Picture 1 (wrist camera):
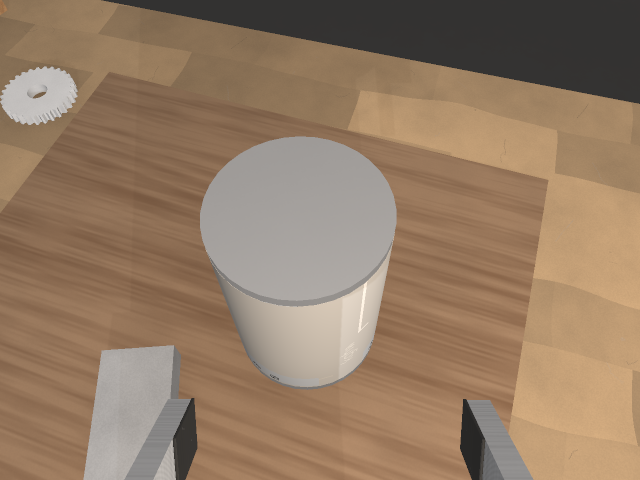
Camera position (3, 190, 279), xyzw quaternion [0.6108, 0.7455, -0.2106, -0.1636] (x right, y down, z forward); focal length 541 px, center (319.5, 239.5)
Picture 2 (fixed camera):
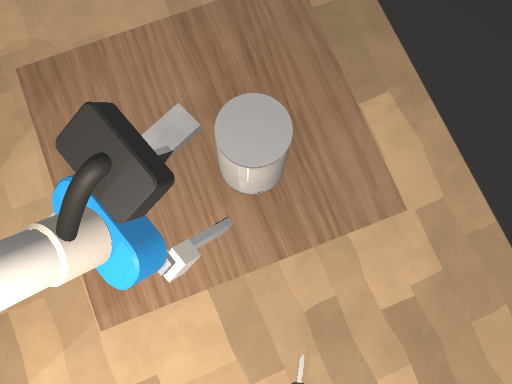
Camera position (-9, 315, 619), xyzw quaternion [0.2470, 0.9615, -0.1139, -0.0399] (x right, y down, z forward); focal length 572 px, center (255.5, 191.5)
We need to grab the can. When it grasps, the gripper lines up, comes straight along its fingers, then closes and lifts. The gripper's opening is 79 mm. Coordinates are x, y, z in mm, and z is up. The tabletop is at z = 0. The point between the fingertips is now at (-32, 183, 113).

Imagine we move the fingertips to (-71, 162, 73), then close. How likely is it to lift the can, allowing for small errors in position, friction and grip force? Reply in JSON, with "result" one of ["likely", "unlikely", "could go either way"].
{"result": "unlikely"}
